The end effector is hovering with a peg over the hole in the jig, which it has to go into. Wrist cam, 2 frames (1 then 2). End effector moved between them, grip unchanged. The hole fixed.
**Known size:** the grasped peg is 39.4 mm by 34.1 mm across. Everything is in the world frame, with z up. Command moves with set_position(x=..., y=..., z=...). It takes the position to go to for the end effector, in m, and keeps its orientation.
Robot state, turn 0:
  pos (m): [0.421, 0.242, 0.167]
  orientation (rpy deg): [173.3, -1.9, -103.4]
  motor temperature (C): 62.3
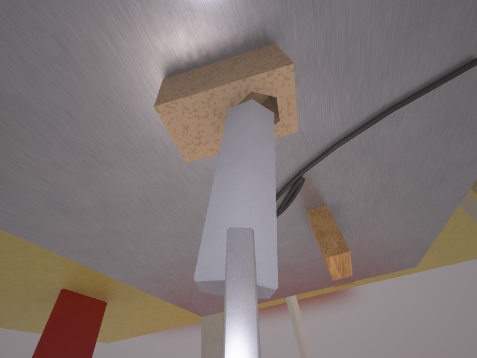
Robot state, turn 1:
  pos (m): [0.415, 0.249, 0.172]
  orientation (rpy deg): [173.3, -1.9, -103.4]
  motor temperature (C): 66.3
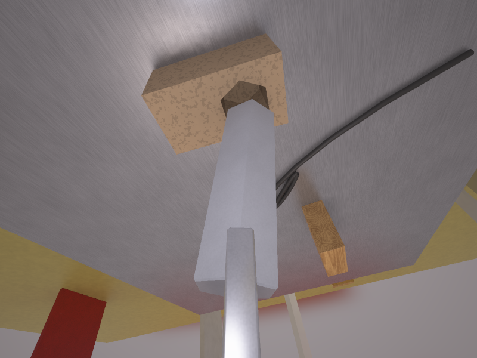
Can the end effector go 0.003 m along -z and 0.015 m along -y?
set_position(x=0.415, y=0.234, z=0.169)
